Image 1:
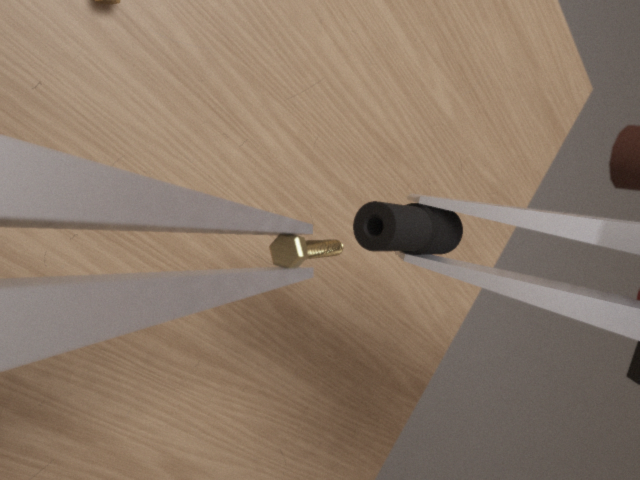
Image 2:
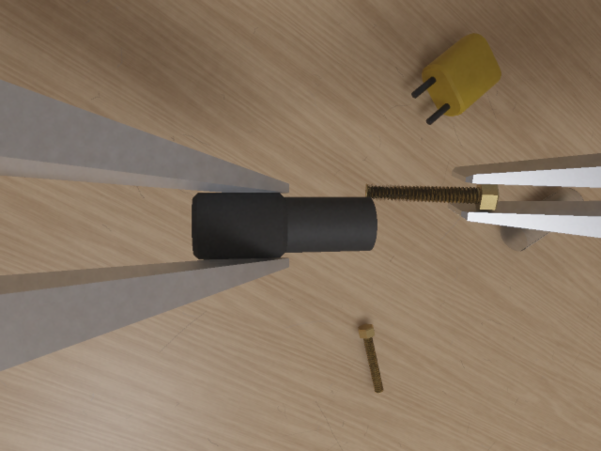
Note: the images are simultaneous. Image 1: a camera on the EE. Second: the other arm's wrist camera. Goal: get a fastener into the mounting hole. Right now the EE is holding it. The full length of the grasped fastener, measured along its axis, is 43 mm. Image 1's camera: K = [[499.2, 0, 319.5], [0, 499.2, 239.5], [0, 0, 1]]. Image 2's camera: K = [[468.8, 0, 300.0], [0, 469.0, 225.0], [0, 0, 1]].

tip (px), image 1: (335, 247)
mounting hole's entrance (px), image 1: (373, 226)
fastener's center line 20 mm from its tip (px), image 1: (315, 249)
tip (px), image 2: (365, 191)
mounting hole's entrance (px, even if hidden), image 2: (368, 223)
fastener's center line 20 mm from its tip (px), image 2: (424, 193)
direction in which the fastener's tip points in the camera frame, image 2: [-0.99, -0.04, 0.13]
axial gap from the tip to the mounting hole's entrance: 2.8 mm
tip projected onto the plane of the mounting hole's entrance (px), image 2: (357, 192)
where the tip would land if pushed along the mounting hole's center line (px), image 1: (340, 247)
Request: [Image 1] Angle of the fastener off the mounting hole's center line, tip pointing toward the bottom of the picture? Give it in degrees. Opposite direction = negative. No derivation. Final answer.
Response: -1
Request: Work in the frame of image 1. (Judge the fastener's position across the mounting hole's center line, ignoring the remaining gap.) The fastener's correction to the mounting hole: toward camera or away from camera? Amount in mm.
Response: Toward camera, 14.0 mm.
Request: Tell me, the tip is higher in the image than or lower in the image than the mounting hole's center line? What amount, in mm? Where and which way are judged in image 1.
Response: 8.0 mm lower
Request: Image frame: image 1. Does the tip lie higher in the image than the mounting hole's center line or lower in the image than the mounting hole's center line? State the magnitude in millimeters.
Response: 8.0 mm lower
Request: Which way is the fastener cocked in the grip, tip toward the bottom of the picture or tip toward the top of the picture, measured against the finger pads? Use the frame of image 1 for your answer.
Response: up
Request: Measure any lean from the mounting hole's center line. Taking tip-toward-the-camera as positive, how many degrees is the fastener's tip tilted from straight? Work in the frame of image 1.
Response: -17 degrees
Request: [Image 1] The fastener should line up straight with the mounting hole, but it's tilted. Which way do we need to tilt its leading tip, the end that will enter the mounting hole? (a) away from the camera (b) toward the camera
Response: b
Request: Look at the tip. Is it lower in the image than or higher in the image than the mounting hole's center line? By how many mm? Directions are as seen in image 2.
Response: 10.7 mm higher
